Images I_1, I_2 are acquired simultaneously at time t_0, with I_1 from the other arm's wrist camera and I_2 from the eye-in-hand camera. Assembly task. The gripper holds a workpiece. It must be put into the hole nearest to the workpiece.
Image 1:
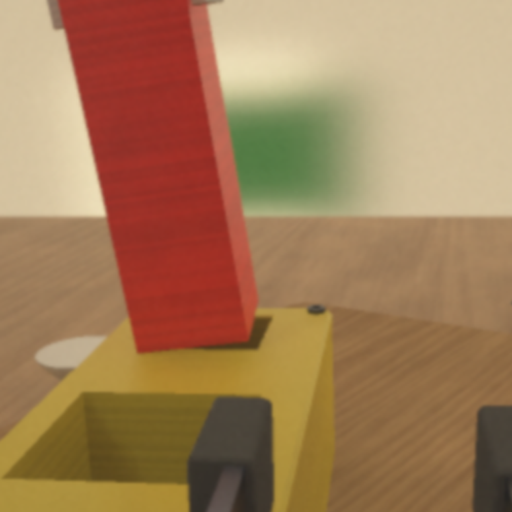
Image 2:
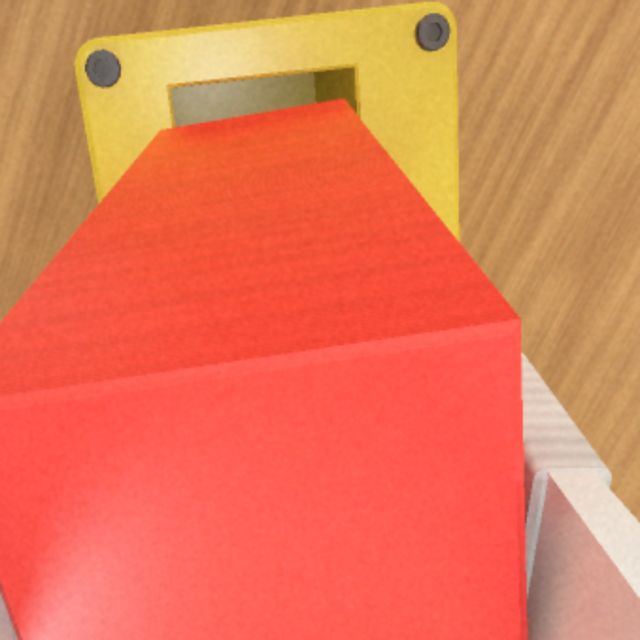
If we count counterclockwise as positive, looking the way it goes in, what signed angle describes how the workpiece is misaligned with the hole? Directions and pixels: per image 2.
3.3°

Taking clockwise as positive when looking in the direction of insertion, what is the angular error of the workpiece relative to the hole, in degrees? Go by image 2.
-3.3°

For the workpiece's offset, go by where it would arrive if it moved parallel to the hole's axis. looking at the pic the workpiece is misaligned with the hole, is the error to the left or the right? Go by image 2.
to the left

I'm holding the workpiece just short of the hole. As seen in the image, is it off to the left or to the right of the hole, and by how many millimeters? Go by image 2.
To the left, 1.6 mm

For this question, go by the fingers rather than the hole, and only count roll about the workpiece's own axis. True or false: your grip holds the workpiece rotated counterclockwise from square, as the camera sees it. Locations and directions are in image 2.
True

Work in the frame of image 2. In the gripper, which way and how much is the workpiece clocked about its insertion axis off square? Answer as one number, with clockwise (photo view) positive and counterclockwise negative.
-9.0°

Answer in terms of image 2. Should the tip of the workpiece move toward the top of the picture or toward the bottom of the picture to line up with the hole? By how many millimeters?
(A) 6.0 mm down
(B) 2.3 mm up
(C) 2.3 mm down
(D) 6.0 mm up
D

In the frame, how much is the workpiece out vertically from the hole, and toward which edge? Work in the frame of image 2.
6.0 mm, toward the bottom edge
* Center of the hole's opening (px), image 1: (212, 331)
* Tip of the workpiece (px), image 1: (201, 327)
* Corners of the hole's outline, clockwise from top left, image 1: (173, 315), (272, 315), (256, 349), (145, 348)
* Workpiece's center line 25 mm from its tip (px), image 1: (187, 256)
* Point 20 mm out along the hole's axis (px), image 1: (208, 274)
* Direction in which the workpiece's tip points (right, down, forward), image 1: [0.16, 0.94, 0.29]
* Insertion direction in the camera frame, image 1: [0.04, 0.97, 0.24]
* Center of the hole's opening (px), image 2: (272, 174)
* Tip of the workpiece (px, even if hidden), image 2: (266, 207)
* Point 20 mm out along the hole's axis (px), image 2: (284, 184)
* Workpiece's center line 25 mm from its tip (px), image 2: (266, 237)
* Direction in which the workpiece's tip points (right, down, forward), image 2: [0.00, -0.47, 0.89]
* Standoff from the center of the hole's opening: 3.2 mm
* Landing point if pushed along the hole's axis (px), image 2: (264, 205)
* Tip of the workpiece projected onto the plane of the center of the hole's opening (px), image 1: (201, 336)

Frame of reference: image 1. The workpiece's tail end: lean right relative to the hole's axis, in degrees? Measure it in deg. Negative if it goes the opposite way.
-7.1

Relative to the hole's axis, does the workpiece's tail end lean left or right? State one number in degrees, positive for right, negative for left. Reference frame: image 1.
-7.1

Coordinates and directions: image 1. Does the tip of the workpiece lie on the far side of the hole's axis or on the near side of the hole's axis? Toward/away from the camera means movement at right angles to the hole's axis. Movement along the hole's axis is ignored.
Near side

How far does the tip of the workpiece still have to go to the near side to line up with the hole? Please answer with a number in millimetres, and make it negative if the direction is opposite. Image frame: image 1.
-5.1

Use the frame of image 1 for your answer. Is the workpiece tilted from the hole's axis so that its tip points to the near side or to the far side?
Far side
